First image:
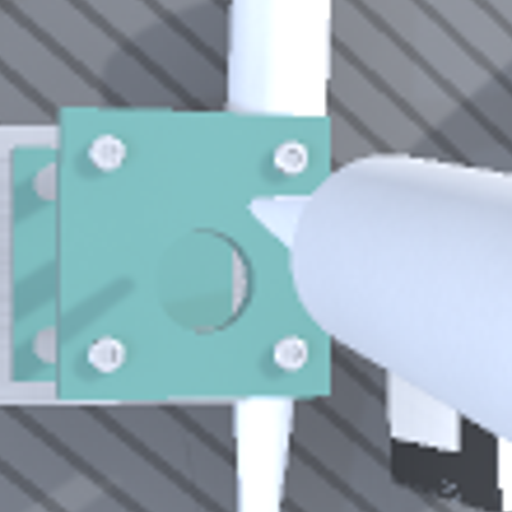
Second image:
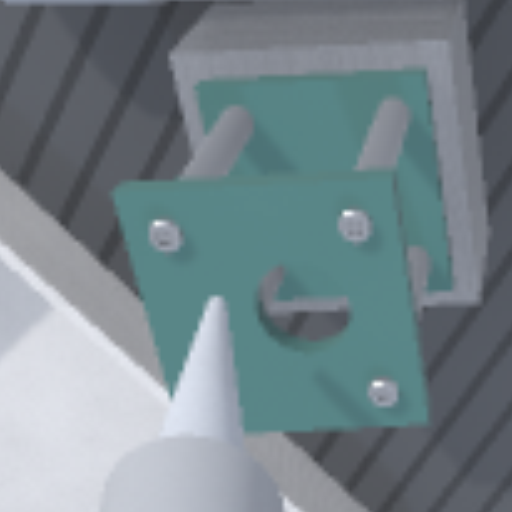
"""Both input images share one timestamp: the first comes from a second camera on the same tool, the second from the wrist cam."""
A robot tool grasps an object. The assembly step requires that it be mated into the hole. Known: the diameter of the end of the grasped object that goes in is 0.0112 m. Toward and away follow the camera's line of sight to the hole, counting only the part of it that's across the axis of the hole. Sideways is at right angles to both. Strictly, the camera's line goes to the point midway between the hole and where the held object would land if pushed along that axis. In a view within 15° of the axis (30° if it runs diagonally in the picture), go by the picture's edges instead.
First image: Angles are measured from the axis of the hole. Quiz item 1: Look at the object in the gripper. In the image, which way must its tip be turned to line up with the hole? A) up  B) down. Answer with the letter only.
B
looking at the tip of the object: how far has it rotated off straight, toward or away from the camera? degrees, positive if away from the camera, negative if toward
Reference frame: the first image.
+4°
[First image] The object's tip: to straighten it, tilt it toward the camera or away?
Toward, by 4°.
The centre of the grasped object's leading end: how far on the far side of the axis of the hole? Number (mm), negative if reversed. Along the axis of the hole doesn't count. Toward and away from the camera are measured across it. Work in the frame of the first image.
5.8
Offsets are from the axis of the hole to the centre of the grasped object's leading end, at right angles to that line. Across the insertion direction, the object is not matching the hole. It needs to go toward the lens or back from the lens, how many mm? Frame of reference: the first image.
Toward the lens, 5.8 mm.
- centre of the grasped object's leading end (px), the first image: (258, 206)
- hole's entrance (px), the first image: (205, 281)
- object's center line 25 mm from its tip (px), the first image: (316, 228)
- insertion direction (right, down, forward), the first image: [-0.30, -0.03, 0.95]
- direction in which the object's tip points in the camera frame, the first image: [-0.26, -0.18, 0.95]
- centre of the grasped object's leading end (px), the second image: (217, 304)
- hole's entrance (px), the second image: (303, 308)
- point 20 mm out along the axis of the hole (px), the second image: (277, 376)
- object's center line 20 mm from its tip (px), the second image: (209, 380)
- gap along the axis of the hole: 8.1 mm
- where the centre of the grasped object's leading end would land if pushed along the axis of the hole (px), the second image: (230, 279)
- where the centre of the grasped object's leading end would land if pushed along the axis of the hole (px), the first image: (240, 211)
